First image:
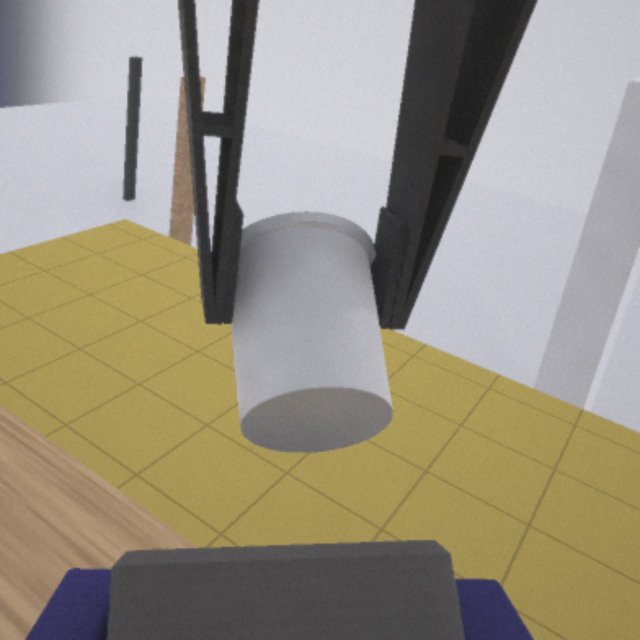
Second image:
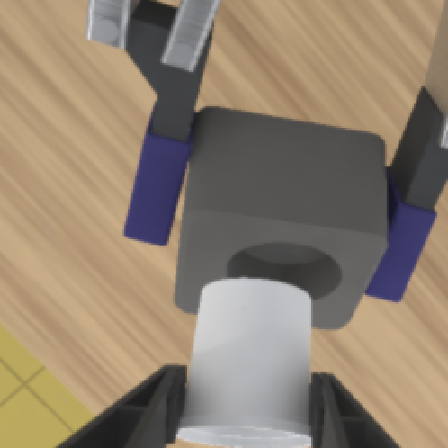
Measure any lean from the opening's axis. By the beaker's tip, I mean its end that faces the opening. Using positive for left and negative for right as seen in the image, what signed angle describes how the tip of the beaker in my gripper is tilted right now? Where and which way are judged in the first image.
-2°
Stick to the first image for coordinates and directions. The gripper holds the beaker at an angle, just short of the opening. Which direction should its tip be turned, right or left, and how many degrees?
Left, 2 degrees
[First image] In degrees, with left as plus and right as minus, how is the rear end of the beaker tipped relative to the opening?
+2°
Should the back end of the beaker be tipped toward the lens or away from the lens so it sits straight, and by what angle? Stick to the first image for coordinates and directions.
Toward the lens, 12°
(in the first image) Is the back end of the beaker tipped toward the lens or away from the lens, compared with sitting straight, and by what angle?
Away from the lens, 12°
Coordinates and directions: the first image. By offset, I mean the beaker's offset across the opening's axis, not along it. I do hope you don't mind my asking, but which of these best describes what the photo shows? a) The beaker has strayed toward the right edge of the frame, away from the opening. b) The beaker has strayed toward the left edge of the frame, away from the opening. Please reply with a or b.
a
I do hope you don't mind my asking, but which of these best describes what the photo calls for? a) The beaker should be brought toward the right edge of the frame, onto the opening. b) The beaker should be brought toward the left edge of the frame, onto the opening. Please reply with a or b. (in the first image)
b
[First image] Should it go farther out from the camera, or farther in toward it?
Farther out from the camera, 14.6 mm.
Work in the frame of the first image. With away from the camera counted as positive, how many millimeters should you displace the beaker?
14.6 mm
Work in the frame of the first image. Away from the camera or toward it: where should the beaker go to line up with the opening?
Away from it
